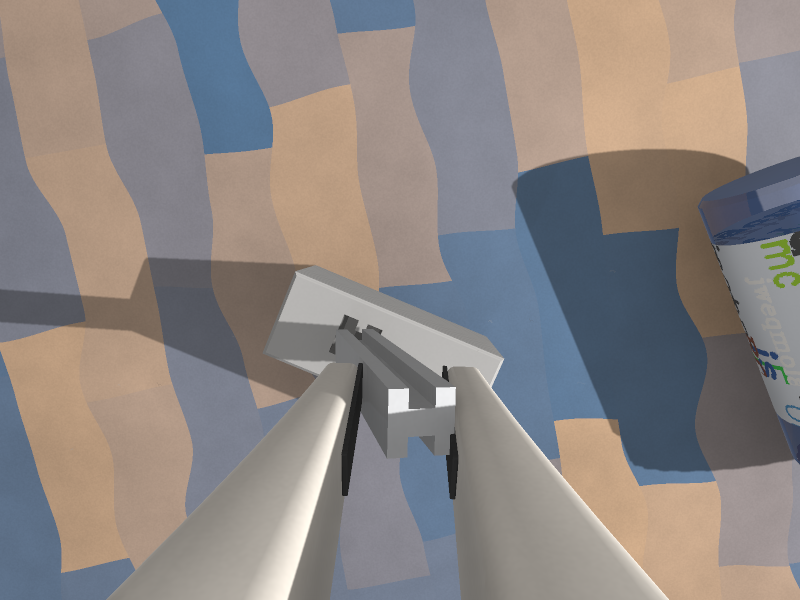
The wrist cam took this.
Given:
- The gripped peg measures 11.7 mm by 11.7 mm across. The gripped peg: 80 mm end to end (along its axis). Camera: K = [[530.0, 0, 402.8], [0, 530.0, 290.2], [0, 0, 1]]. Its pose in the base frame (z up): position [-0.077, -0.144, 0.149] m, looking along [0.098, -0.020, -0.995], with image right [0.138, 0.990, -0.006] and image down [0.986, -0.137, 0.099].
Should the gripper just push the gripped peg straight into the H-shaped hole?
No. Tilt the gripped peg's rear end 14° left and 2° toward the bottom of the picture, pivoting on its tip. Twist it 21° clockwise, as seen from its rear end. Shift the gripped peg 1.3 mm toward the top of the picture. Then push it straight in.
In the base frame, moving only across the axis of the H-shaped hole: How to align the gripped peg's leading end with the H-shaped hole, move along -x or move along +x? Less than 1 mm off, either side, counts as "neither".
-x
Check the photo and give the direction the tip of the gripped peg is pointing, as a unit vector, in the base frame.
[0.01, -0.24, -0.97]
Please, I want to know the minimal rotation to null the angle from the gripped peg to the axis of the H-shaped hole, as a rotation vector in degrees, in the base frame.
[14, 1, 0]
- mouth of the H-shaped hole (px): (355, 341)
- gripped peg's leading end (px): (354, 347)
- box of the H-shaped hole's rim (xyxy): [329, 315, 381, 366]
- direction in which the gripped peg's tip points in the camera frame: [-0.23, -0.05, 0.97]
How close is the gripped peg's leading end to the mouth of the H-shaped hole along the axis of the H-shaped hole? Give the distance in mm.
Hard to tell when looking along the axis: roughly 0 to 14 mm. A look from the side would help.
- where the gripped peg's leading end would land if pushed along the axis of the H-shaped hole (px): (355, 344)
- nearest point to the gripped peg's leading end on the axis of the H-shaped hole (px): (354, 343)
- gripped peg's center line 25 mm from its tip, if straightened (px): (344, 367)
